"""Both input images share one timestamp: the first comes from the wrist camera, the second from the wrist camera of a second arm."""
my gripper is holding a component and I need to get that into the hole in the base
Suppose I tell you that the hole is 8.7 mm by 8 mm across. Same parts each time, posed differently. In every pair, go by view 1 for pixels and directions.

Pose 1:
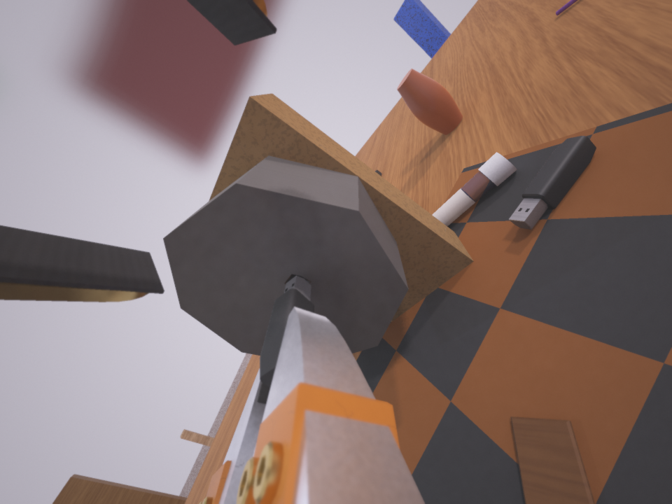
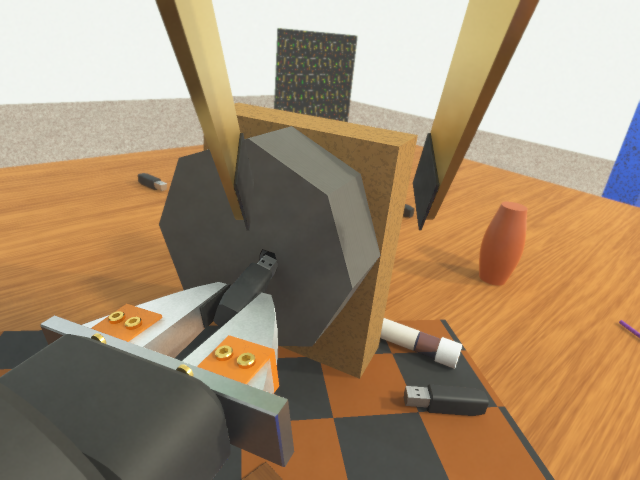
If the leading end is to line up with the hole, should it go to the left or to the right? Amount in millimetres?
0 mm

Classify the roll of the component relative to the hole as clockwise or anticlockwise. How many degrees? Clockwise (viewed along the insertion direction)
16.4° clockwise
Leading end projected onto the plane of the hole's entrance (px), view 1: (299, 279)
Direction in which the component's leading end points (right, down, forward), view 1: [-0.05, -0.46, 0.89]

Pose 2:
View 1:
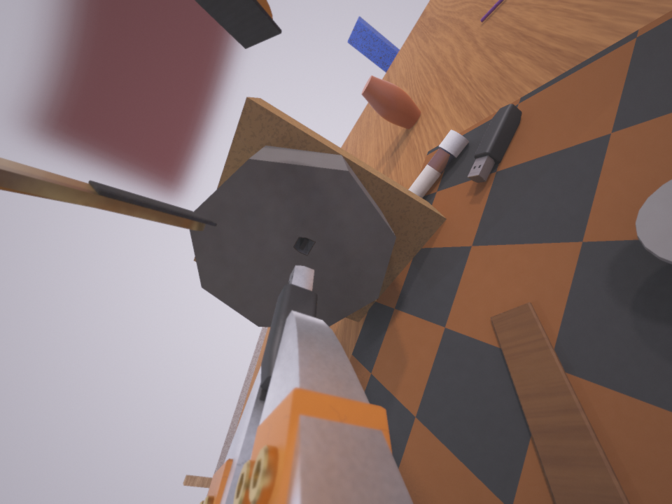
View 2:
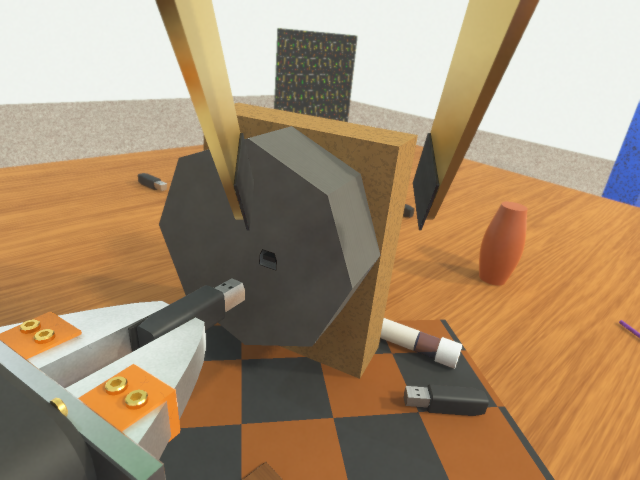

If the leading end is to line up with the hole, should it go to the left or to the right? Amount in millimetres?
0 mm

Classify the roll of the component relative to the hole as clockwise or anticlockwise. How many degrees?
2.7° anticlockwise
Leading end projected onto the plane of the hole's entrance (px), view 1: (305, 238)
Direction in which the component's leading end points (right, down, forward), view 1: [0.01, -0.62, 0.79]

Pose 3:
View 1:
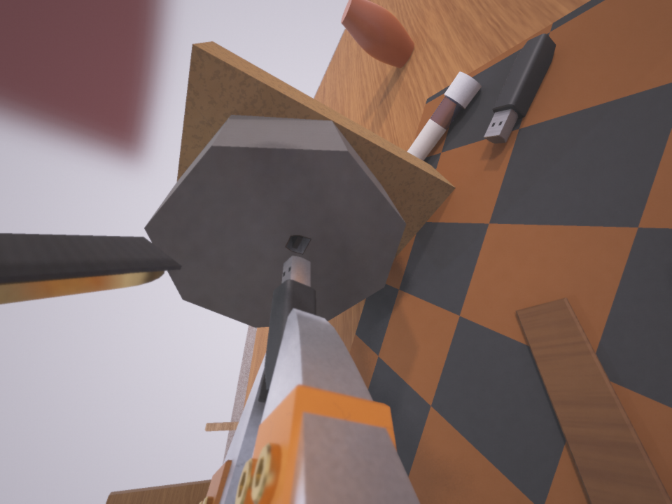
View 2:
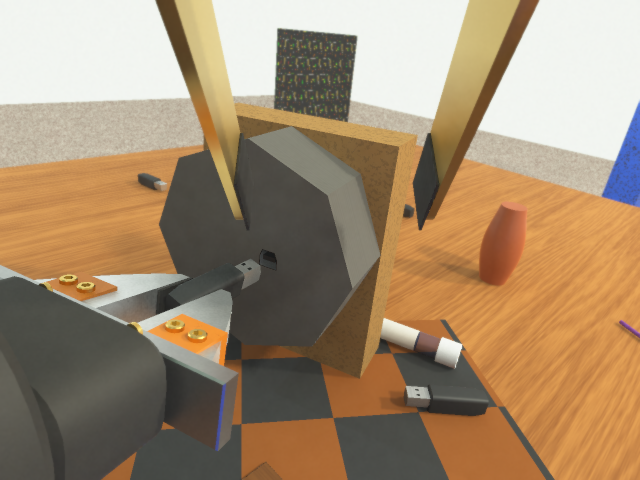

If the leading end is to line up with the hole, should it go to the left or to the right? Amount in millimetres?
1 mm right

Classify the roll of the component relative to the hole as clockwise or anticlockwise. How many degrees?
13.4° clockwise
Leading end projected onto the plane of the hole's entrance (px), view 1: (295, 241)
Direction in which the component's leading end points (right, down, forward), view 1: [-0.06, -0.76, 0.65]
